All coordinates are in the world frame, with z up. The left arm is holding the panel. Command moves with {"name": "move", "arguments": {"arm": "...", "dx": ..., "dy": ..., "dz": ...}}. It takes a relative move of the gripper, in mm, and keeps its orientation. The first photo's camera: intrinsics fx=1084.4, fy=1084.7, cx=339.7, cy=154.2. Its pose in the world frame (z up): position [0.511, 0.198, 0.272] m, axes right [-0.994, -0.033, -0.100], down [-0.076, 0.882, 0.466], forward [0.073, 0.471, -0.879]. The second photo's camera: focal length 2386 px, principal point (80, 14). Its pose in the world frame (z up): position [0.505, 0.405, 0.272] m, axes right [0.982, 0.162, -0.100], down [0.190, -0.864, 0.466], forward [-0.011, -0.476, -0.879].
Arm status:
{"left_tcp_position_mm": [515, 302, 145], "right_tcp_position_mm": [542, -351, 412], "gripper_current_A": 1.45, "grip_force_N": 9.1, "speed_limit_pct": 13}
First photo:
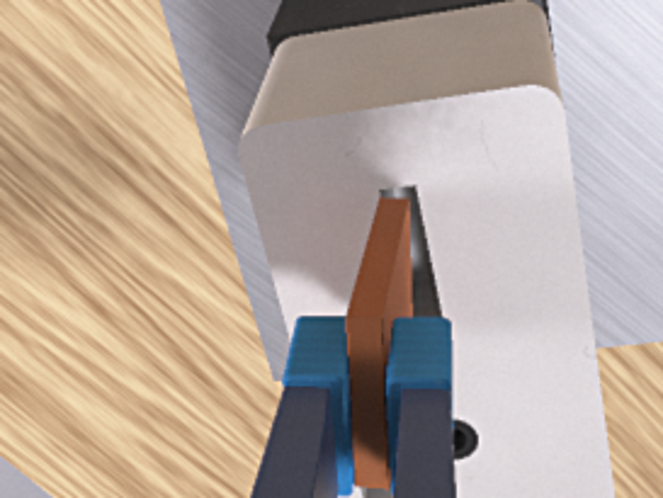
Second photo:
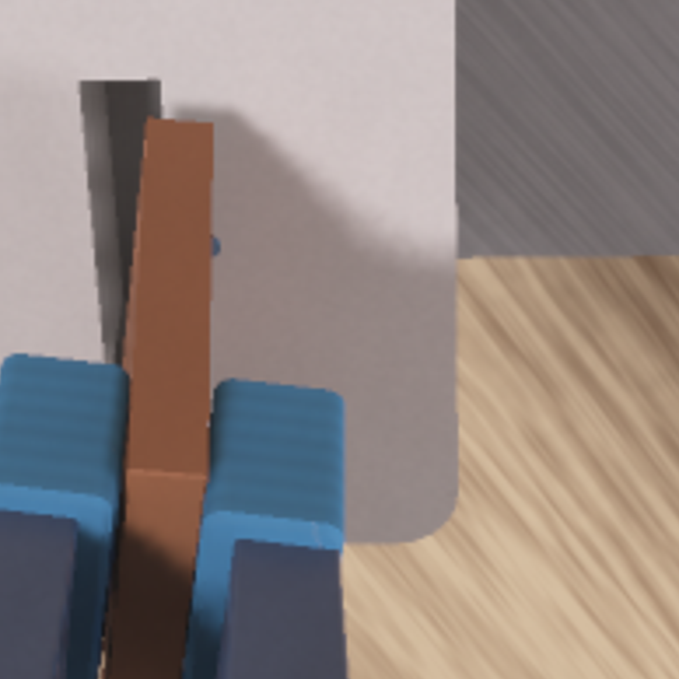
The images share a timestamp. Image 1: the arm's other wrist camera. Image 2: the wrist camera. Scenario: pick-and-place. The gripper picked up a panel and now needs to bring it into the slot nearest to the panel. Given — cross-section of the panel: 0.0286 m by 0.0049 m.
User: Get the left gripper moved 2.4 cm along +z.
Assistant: {"name": "move", "arguments": {"arm": "left", "dx": 0, "dy": 0, "dz": 24}}
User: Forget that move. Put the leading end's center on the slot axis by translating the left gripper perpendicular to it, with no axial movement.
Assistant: {"name": "move", "arguments": {"arm": "left", "dx": -3, "dy": 0, "dz": 0}}
